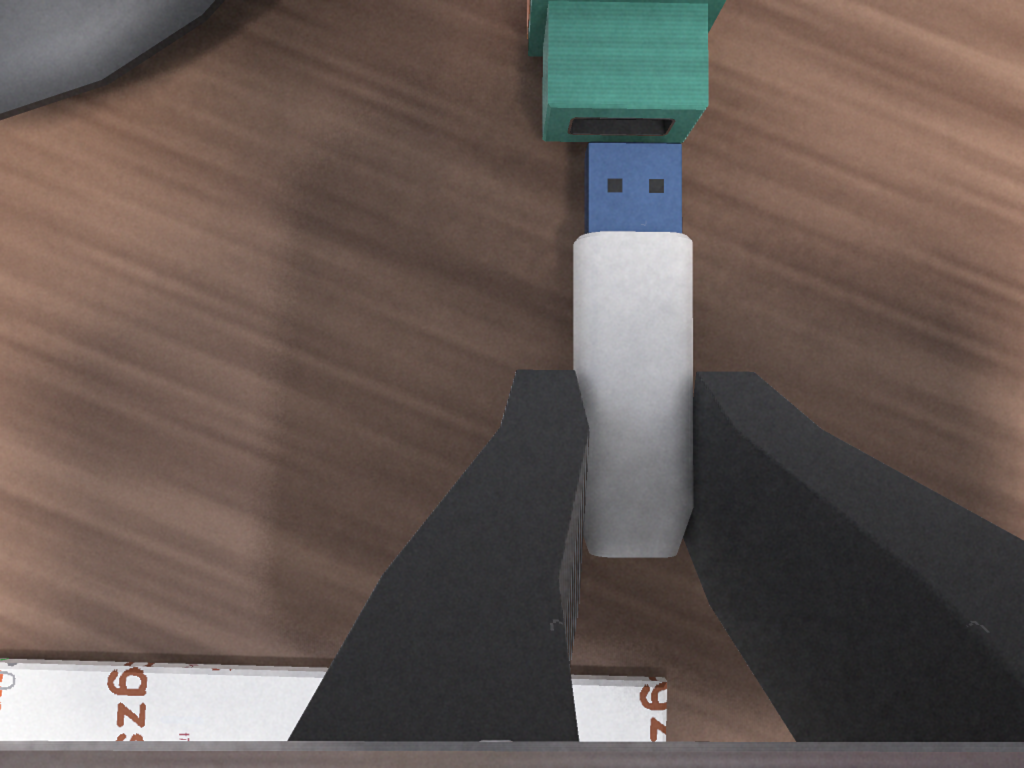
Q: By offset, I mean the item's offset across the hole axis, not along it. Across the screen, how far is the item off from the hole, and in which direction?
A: 1.6 mm to the right
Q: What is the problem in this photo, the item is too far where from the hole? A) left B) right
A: B
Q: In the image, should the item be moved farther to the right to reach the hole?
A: No
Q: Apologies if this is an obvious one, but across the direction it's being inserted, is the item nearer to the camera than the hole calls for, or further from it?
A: further
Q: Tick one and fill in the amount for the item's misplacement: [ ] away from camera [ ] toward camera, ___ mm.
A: Away from camera, 1.3 mm
